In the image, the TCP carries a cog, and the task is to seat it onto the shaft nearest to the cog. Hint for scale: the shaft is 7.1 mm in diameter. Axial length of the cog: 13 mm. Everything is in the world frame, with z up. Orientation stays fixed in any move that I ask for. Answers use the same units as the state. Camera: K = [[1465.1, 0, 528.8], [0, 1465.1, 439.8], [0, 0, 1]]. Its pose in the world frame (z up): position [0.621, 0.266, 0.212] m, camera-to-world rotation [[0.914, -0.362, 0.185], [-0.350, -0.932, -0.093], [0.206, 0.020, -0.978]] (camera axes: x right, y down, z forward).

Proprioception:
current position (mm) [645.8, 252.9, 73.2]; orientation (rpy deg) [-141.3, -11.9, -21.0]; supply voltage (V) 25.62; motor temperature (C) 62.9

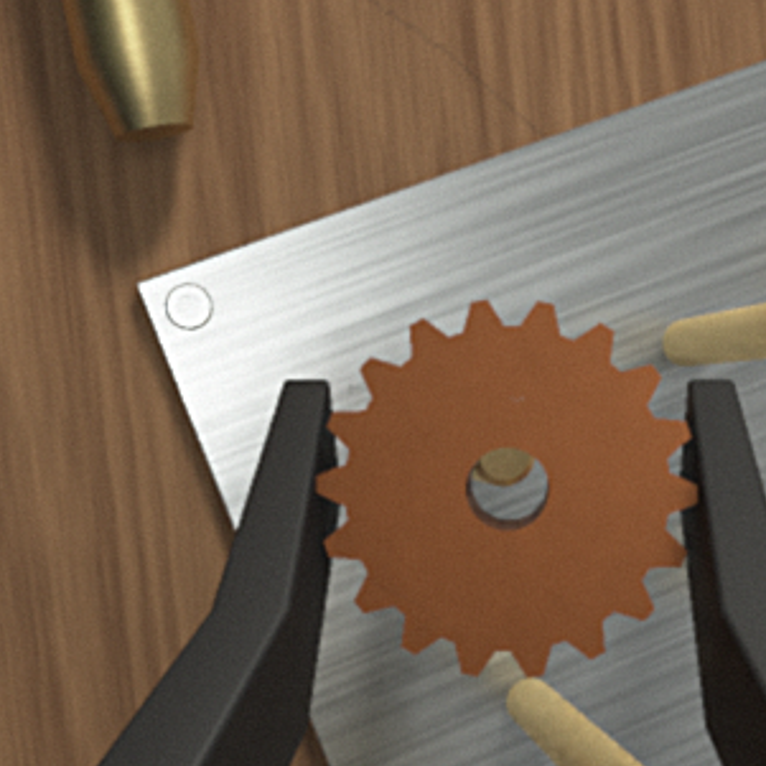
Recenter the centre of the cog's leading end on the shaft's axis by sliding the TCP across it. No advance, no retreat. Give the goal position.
[648.6, 254.2, 73.2]

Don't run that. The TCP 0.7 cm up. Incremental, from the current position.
[0.0, 0.0, 7.0]
